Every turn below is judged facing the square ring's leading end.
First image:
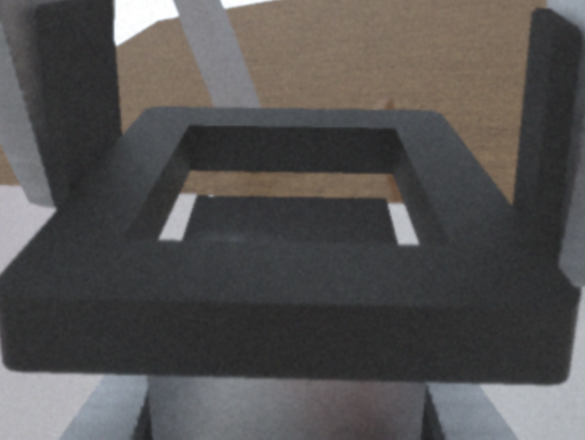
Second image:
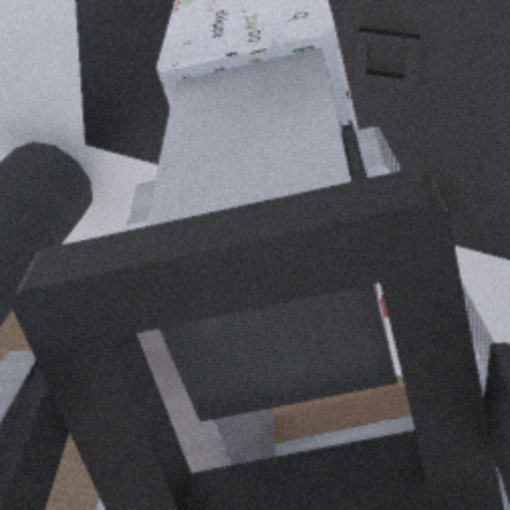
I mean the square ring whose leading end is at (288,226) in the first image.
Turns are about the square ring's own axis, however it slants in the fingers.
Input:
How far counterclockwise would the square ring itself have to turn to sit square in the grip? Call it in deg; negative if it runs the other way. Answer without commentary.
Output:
13.5
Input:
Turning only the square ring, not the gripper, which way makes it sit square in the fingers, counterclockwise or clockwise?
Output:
Counterclockwise
